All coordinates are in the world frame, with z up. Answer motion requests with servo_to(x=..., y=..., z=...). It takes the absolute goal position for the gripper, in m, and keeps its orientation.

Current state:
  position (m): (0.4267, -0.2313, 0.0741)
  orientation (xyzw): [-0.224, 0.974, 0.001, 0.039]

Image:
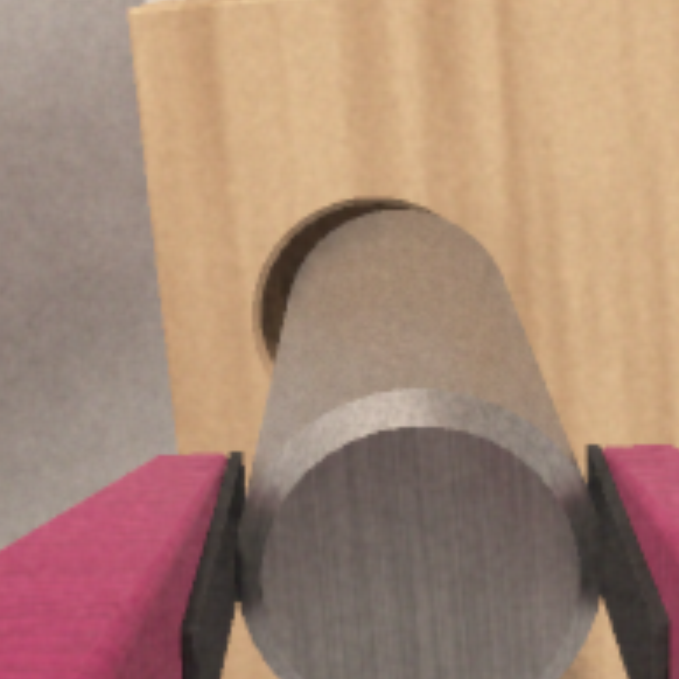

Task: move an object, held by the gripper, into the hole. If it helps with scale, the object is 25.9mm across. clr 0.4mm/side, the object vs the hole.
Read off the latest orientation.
[-0.224, 0.974, 0.001, 0.039]

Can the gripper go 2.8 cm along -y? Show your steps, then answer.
Now at (0.4267, -0.2313, 0.0741)
Move by (0.0000, -0.0280, 0.0000)
x: 0.4267 + 0.0000 = 0.4267
y: -0.2313 - 0.0280 = -0.2593
z: 0.0741 + 0.0000 = 0.0741
Final answer: servo_to(x=0.4267, y=-0.2593, z=0.0741)
